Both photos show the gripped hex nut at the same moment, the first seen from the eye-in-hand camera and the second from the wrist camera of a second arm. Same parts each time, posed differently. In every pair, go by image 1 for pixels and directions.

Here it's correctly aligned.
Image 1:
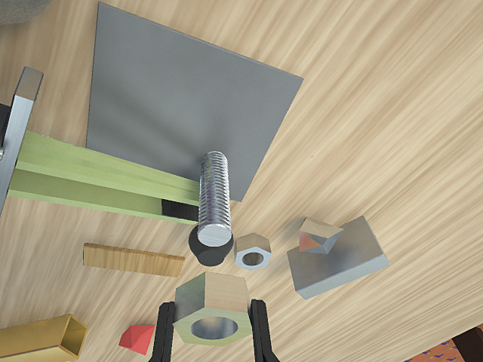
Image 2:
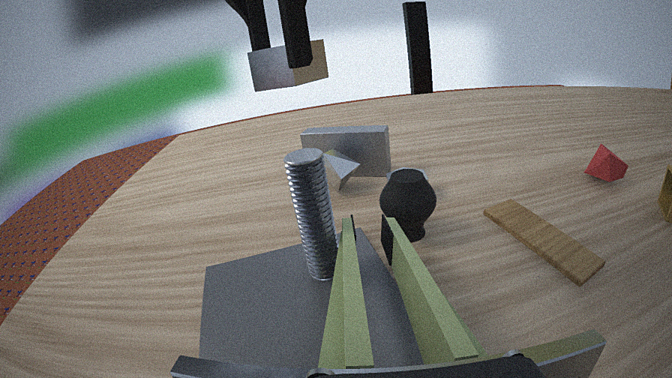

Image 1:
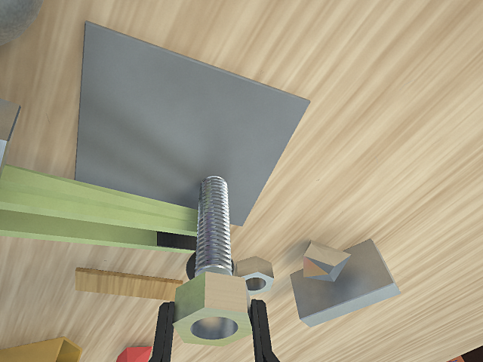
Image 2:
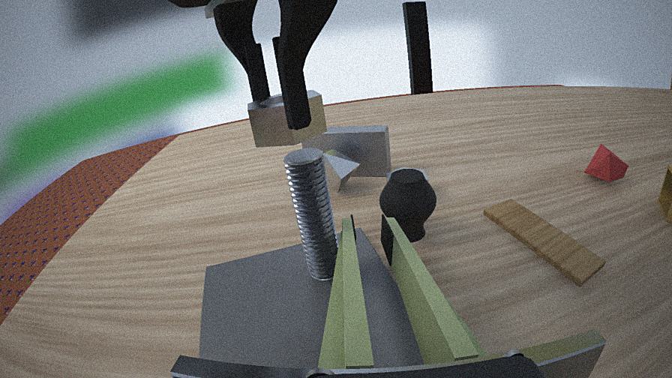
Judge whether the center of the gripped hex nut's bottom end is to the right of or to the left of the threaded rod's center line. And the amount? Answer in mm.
right, 0.4 mm
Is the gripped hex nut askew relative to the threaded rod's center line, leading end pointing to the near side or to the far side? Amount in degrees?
0.0°
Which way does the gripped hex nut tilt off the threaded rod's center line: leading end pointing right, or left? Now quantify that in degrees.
0.0°
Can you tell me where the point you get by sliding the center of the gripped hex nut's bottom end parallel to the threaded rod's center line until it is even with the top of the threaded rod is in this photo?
(214, 272)

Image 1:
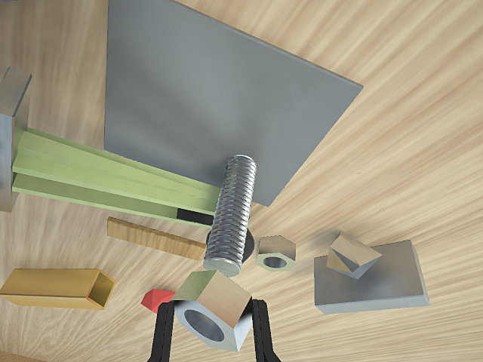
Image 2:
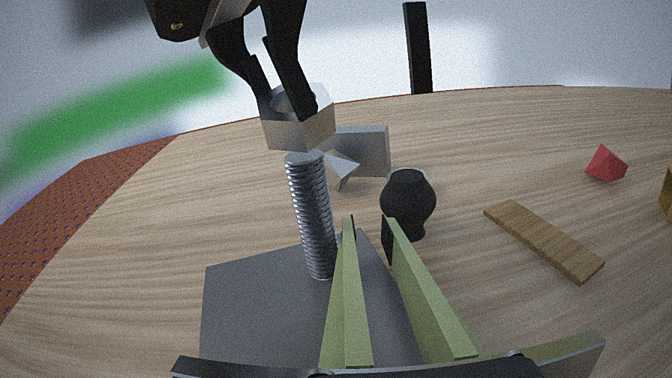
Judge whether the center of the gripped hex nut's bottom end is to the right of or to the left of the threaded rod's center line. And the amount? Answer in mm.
right, 2.6 mm
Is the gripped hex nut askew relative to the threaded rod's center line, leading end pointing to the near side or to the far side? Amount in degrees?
far side, 7.6°
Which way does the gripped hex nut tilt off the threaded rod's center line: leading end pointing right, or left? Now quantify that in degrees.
right, 20.5°
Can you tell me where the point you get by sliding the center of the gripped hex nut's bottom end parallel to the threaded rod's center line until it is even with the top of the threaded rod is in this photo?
(227, 271)

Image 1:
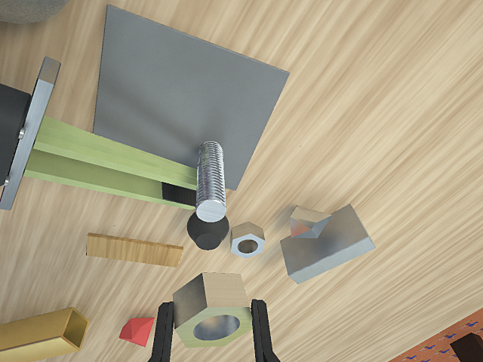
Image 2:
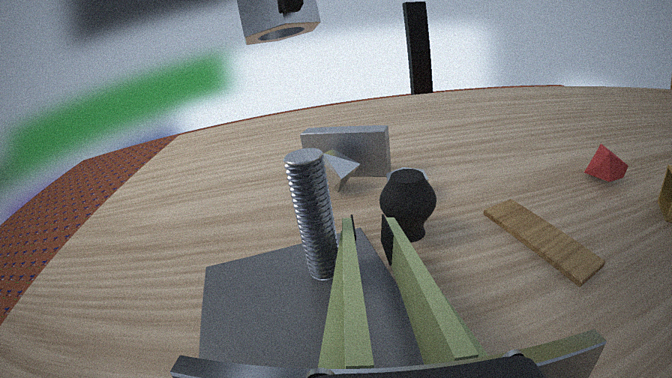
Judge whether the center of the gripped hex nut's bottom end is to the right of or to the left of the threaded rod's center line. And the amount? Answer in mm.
left, 0.1 mm
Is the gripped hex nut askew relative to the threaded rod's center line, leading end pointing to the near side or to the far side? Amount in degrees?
near side, 0.8°
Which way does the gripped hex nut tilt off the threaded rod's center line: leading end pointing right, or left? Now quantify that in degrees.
left, 8.2°
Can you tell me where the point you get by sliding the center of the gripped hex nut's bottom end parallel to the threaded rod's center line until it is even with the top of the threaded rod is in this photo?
(210, 211)

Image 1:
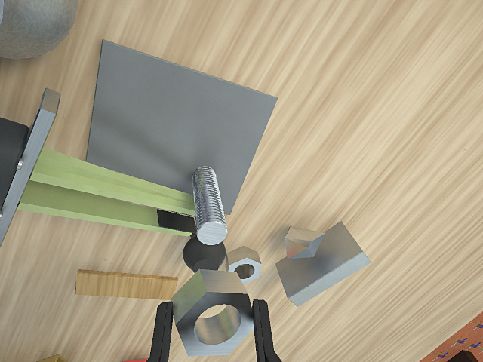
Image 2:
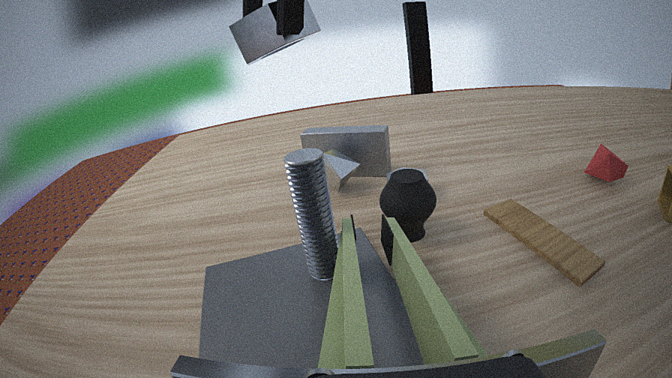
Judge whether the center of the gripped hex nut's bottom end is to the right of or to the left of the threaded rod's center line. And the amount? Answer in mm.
left, 4.5 mm
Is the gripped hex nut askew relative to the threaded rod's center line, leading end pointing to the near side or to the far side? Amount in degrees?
far side, 11.9°
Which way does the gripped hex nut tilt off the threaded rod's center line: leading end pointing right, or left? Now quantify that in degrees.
left, 9.2°
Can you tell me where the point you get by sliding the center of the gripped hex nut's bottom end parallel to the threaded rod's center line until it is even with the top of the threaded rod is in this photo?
(202, 230)

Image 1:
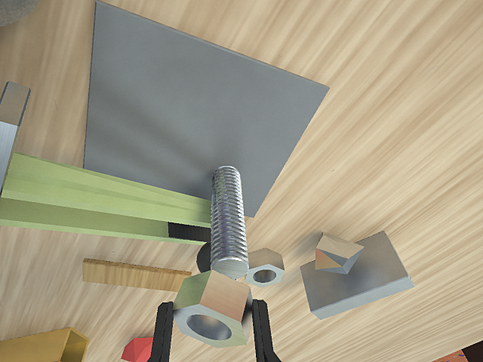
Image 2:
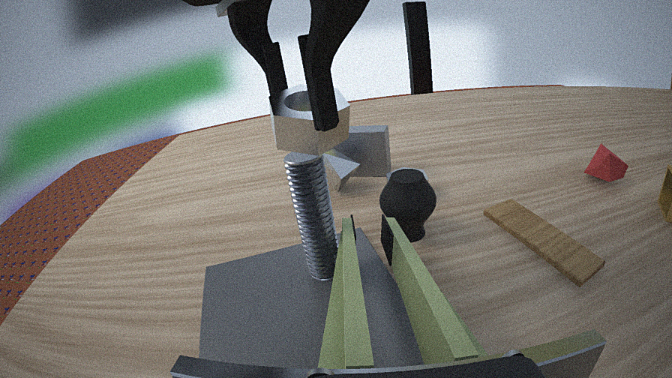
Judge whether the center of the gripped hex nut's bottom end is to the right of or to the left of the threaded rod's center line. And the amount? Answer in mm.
left, 4.0 mm
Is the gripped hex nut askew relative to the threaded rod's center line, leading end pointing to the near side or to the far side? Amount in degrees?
far side, 1.8°
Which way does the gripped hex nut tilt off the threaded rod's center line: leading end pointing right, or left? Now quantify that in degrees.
right, 17.5°
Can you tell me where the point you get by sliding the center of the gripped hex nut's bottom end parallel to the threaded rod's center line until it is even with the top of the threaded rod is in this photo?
(220, 273)
